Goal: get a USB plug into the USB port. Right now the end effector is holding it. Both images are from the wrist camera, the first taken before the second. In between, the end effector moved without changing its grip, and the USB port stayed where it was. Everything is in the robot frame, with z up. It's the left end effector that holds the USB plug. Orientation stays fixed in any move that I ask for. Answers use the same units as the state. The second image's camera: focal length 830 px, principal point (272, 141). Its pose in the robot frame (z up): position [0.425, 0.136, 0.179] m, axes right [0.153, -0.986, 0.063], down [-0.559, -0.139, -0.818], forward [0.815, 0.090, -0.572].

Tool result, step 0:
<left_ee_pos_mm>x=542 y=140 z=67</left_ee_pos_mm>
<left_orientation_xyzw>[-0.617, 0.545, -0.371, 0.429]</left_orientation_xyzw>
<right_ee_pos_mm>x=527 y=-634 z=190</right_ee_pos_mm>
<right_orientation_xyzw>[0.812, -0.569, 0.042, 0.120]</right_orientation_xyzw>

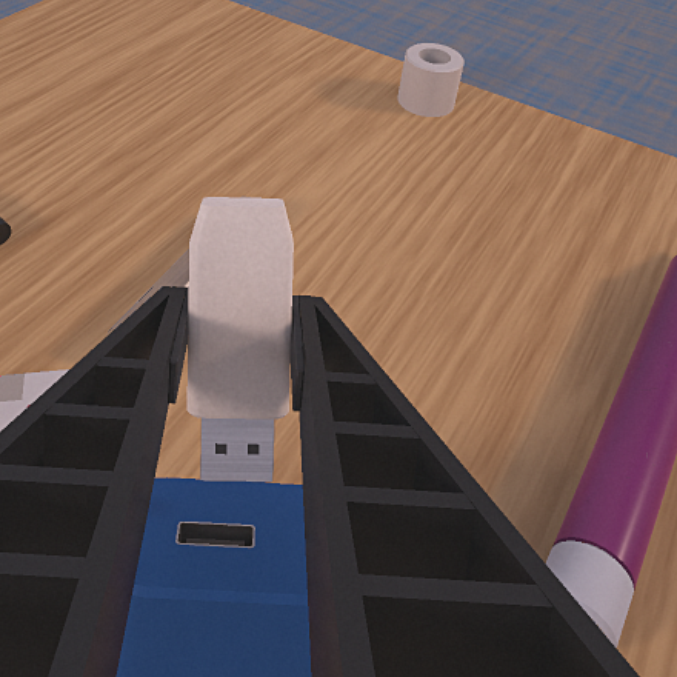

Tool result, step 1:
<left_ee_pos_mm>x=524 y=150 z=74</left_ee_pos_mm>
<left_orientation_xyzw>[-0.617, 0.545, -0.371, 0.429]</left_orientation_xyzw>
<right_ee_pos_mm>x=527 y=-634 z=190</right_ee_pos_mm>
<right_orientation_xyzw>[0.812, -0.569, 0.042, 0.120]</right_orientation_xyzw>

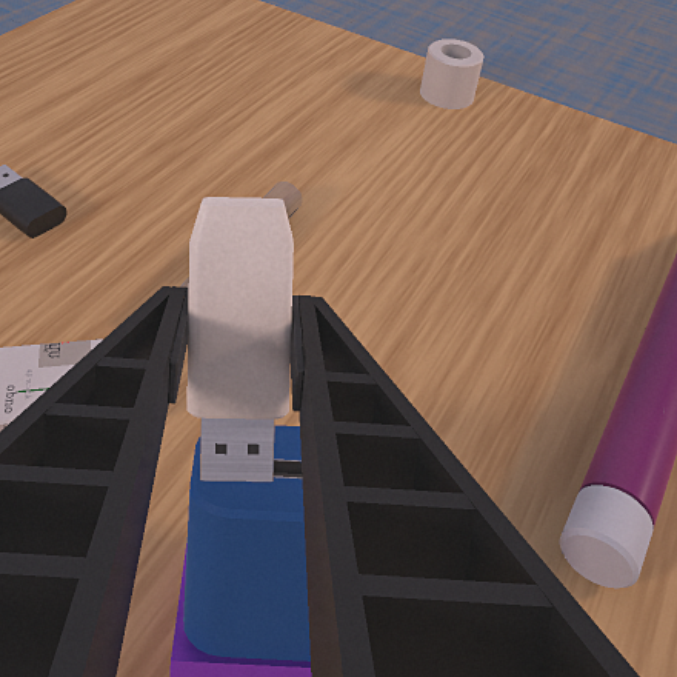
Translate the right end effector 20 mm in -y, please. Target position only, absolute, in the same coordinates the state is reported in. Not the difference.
x=527 y=-654 z=190
